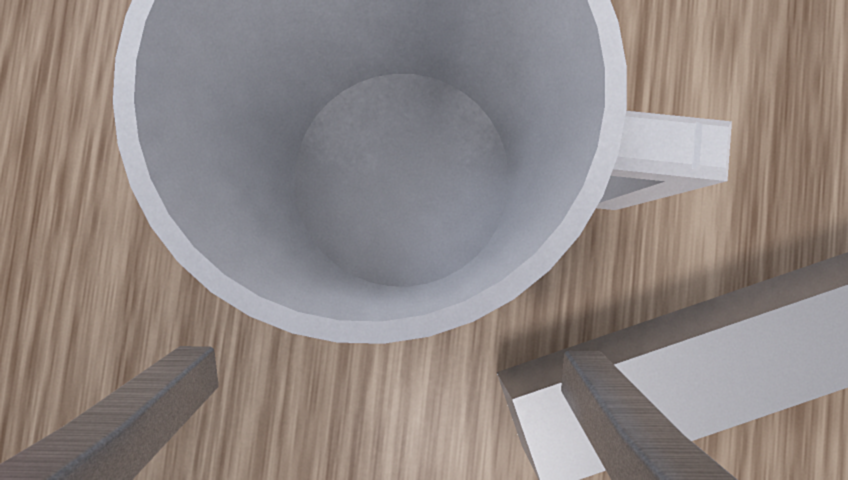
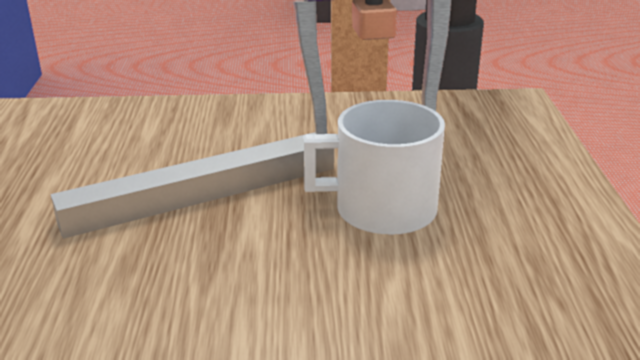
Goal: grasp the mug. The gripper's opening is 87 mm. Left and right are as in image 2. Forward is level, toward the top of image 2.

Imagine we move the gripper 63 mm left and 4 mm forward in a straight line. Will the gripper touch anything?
No
